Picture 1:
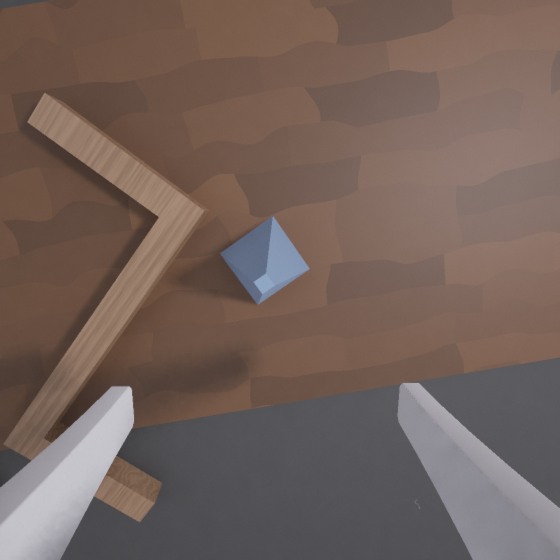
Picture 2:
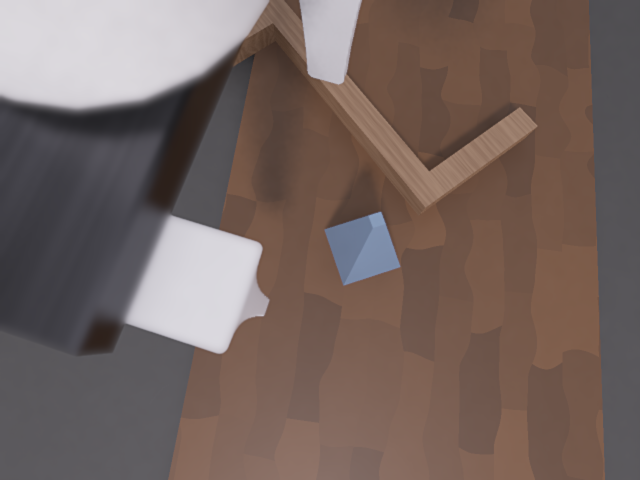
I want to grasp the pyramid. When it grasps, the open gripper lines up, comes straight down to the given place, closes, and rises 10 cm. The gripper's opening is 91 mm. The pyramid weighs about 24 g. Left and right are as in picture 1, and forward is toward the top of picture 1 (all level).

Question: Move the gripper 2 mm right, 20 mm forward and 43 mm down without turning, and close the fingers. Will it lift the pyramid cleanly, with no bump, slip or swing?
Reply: No
